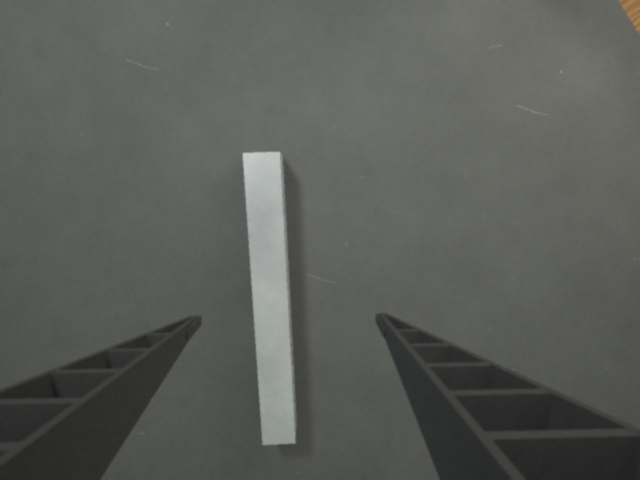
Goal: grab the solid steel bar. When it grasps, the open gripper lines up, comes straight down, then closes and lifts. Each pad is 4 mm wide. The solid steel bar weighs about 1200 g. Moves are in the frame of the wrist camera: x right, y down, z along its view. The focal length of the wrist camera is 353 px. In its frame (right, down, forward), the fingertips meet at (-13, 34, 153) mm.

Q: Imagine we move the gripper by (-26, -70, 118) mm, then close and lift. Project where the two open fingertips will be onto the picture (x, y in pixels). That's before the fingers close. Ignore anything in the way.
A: (218, 193) and (317, 192)

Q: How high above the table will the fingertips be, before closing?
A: 7 mm

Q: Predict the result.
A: It swings in the fingers, since they grip too far from its center of mass.

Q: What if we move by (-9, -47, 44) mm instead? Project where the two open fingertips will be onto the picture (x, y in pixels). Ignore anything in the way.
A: (212, 217) and (347, 216)

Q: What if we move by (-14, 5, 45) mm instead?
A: (202, 311) and (337, 309)
